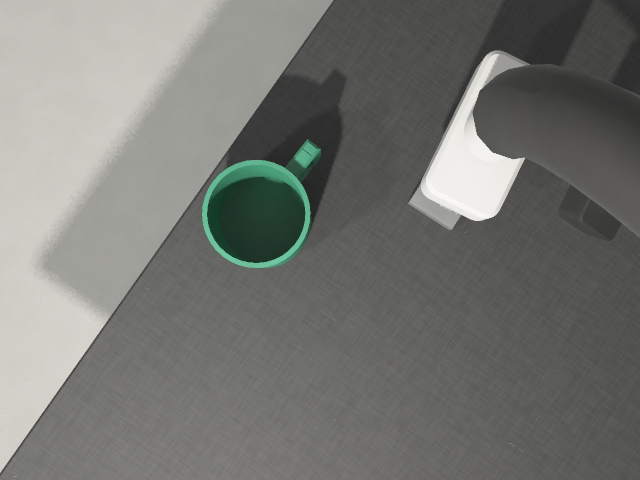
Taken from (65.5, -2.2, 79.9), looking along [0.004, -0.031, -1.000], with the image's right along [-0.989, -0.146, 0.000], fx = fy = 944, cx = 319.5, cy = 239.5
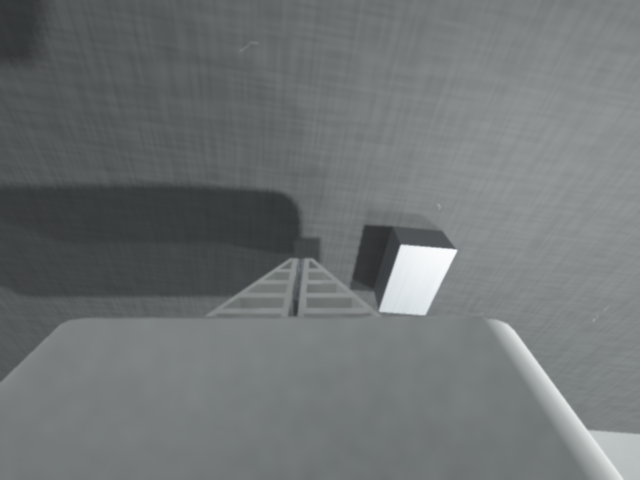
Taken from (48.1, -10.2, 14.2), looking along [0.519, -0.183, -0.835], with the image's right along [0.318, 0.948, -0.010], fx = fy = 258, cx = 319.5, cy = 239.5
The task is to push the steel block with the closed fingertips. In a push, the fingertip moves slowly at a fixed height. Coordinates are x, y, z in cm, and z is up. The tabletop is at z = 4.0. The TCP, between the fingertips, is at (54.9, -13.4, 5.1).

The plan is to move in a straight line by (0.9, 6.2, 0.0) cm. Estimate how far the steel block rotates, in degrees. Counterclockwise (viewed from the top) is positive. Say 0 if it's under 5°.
-54

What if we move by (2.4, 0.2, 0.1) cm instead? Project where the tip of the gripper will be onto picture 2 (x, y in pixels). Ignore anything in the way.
(322, 303)
